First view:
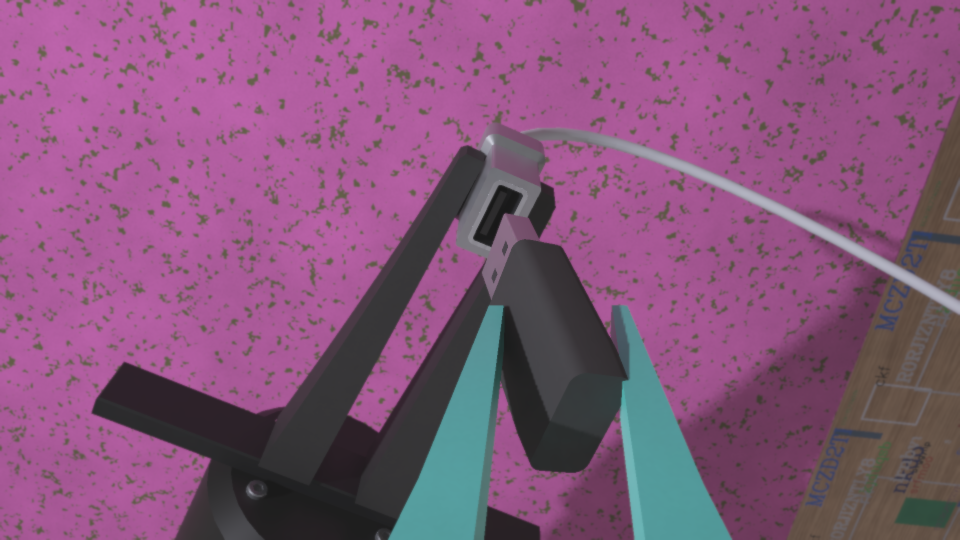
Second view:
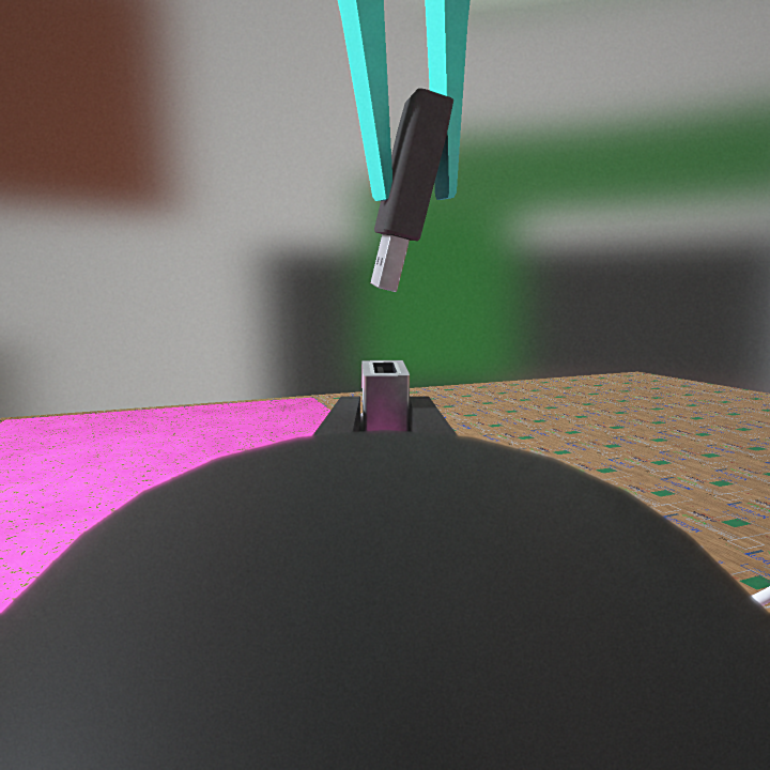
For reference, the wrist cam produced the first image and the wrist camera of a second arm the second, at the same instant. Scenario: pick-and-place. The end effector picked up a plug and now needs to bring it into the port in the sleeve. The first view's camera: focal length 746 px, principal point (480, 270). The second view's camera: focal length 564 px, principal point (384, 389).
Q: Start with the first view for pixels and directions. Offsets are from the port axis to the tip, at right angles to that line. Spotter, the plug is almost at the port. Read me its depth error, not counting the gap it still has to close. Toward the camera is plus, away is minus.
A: +3.3 mm
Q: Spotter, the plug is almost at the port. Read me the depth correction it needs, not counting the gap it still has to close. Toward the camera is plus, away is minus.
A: -3.3 mm
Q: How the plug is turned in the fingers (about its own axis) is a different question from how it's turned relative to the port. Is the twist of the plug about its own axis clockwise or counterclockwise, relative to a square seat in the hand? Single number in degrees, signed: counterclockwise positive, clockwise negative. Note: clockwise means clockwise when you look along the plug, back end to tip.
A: -21.9
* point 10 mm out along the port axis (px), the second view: (384, 325)
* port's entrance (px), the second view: (384, 367)
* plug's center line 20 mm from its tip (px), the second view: (404, 200)
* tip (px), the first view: (504, 245)
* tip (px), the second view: (383, 287)
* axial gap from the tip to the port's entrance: 18.4 mm
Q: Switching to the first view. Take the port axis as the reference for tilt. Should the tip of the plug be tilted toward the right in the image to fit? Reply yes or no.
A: yes
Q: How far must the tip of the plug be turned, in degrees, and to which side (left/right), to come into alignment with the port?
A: 12.7 degrees, right
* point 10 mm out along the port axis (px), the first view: (497, 240)
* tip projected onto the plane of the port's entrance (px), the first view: (504, 201)
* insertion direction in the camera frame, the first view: [0.03, -0.48, 0.88]
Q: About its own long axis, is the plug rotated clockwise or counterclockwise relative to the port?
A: counterclockwise
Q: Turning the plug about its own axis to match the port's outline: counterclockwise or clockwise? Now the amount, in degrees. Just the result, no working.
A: 6.1° clockwise
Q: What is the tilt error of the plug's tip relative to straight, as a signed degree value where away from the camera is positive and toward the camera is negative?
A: -5.8°
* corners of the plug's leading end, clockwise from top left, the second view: (370, 283), (387, 287), (396, 292), (377, 287)
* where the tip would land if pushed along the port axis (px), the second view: (383, 364)
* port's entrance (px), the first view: (497, 217)
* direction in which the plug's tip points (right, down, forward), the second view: [-0.24, 0.95, 0.22]
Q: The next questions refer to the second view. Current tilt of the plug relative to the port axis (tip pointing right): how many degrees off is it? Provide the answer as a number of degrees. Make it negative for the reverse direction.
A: -14.0
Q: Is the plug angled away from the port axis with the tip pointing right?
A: no
